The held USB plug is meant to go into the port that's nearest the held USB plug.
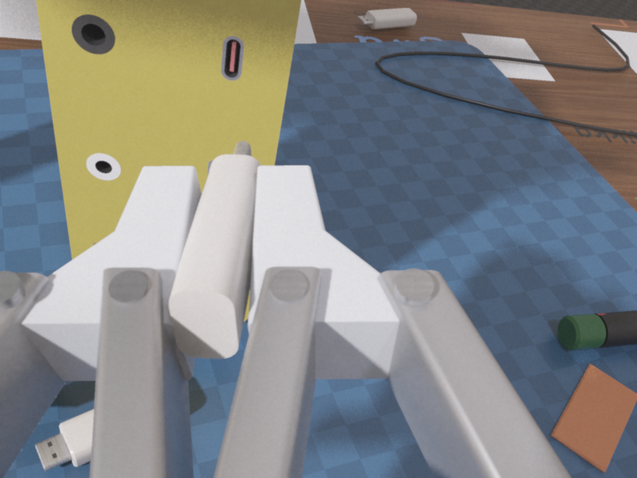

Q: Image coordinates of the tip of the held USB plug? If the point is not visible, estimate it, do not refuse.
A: (244, 162)
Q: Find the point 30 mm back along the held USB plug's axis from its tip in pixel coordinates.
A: (214, 285)
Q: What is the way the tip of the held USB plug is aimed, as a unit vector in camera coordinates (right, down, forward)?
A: [0.04, -0.63, 0.78]
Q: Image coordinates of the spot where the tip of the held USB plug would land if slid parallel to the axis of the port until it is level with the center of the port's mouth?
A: (262, 61)
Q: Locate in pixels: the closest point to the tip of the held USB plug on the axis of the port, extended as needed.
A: (207, 158)
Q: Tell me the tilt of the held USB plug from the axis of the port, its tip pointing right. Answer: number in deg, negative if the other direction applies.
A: 2
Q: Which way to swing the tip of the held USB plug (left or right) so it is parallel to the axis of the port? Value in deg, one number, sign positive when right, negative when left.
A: -2
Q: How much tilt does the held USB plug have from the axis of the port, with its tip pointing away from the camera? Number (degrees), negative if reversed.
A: 5
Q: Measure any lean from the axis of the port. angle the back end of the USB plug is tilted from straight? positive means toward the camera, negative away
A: +5°
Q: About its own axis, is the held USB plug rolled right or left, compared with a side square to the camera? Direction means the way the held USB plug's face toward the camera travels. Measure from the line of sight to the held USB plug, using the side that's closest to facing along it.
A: left
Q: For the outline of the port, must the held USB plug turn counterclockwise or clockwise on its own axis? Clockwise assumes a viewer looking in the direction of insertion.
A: clockwise
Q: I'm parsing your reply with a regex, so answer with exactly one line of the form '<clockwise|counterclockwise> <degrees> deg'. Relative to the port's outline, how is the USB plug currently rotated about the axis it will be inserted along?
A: counterclockwise 10 deg
